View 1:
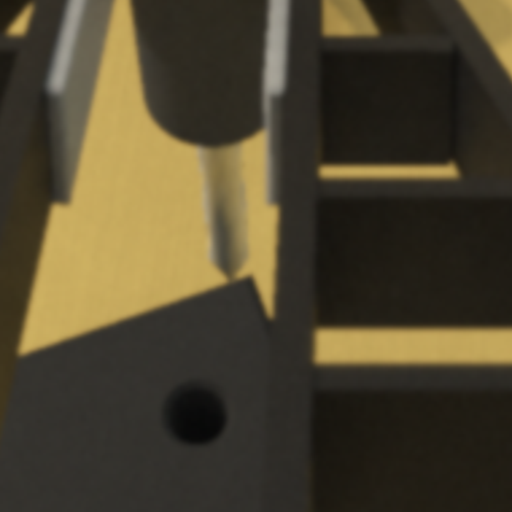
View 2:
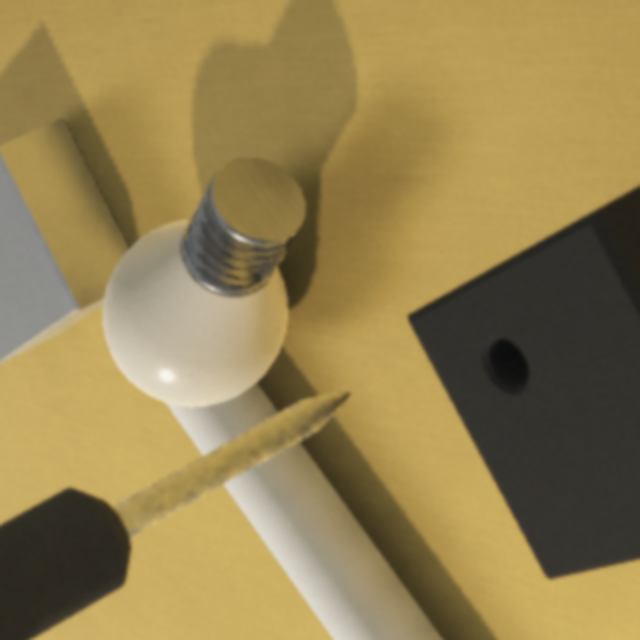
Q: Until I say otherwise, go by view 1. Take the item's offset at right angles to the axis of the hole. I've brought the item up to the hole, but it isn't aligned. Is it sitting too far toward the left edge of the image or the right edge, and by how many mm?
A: The right edge, 3.9 mm
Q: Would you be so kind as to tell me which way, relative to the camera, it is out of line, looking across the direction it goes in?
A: Away from the camera
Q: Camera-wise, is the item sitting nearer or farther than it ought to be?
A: farther
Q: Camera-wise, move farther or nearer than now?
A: Nearer
